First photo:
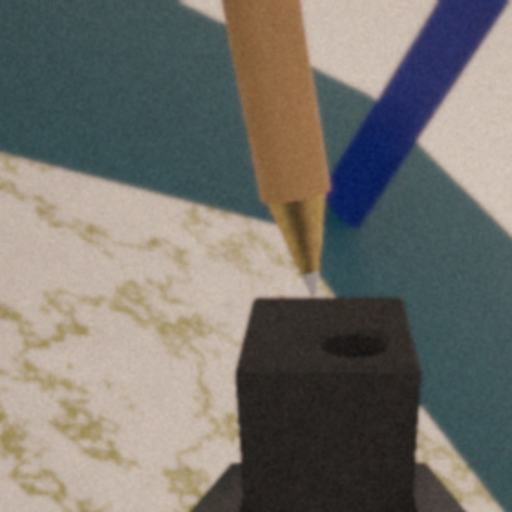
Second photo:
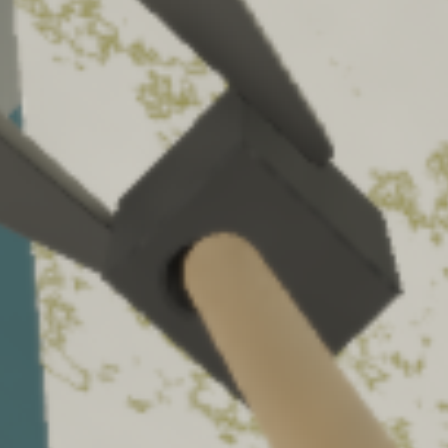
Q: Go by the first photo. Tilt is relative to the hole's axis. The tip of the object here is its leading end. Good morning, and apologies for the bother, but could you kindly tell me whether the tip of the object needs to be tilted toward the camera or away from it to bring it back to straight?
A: Away
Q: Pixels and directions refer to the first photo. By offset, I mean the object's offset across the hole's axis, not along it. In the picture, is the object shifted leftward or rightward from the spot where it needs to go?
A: It's shifted leftward.
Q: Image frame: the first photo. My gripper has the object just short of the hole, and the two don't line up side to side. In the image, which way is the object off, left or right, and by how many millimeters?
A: Left, 7.5 mm
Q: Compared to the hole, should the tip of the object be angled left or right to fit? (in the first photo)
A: Left.
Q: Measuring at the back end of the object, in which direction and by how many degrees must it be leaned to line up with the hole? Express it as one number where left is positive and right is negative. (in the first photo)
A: -9.4°
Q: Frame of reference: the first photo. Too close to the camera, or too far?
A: Too close.
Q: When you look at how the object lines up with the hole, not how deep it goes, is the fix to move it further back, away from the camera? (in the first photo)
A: Yes
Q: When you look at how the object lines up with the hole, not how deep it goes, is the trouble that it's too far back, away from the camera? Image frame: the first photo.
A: No
